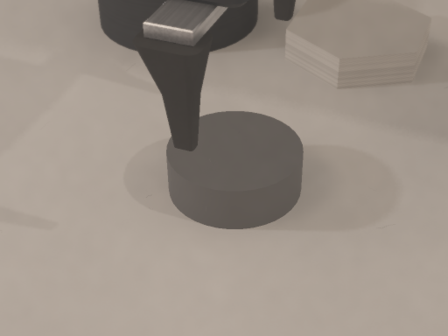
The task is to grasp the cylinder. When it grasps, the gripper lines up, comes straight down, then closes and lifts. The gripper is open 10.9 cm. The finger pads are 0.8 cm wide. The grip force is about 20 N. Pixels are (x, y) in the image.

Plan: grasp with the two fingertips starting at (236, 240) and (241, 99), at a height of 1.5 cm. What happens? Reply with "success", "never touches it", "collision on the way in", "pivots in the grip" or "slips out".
success
